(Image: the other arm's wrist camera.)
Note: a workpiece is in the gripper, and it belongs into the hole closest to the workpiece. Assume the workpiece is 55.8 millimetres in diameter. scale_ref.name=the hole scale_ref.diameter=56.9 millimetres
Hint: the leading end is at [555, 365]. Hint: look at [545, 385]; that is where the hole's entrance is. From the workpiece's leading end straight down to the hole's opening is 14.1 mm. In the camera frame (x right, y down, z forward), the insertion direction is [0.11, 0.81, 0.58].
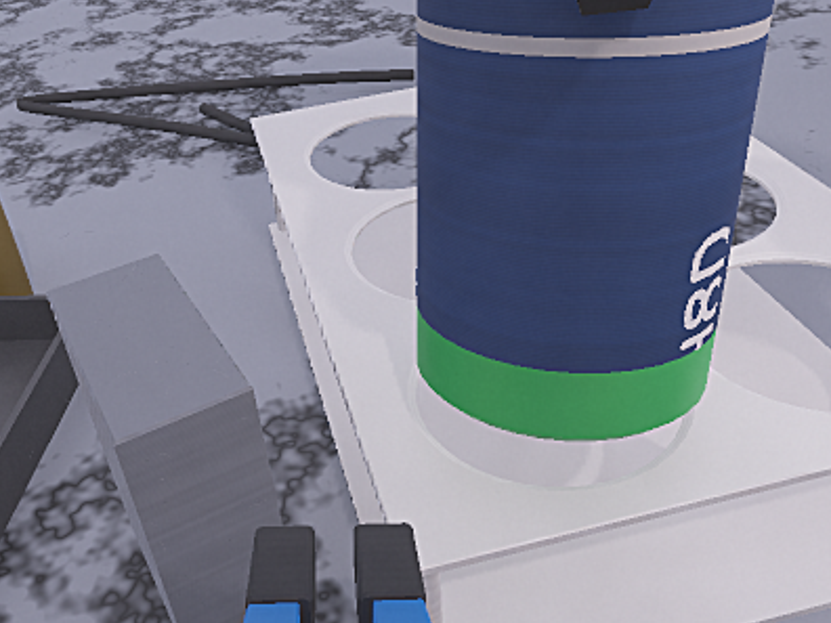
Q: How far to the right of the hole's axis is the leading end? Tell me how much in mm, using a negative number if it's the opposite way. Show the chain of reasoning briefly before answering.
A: Leading end at [555, 365], hole at [545, 385]
Gap along the axis ≈ 14.1 mm
Pushed straight in, it lands at [553, 417]
Its miss has a component of 8.7 px to the right
Scale that way ≈ 4.81 px/mm
Offset = 8.7 / 4.81 = 1.8 mm
Final answer: 1.8

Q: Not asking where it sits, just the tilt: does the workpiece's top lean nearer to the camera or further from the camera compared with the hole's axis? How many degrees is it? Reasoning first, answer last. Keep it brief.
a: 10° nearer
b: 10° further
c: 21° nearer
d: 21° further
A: Leading end at [555, 365]
50 mm back along its center line: [576, 119]
If it were straight, that would be at [567, 136]
The difference has a component of 21.9 px further from the camera
At about 2.53 px/mm, that's 21.9 / 2.53 = 8.7 mm
Its top leans asin(8.7 / 50) = 10° that way, so its leading end points nearer to the camera
Final answer: b

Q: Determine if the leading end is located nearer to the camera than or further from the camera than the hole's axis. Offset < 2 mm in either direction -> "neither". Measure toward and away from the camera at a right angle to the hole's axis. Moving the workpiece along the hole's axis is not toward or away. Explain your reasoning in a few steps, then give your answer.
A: Leading end at [555, 365], hole at [545, 385]
Gap along the axis ≈ 14.1 mm
Pushed straight in, it lands at [553, 417]
Its miss has a component of 31.6 px nearer to the camera
Scale that way ≈ 3.15 px/mm
Offset = 31.6 / 3.15 = 10.0 mm
Final answer: Nearer
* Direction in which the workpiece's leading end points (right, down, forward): [0.04, 0.90, 0.44]
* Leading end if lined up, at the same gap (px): [548, 334]
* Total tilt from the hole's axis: 10°
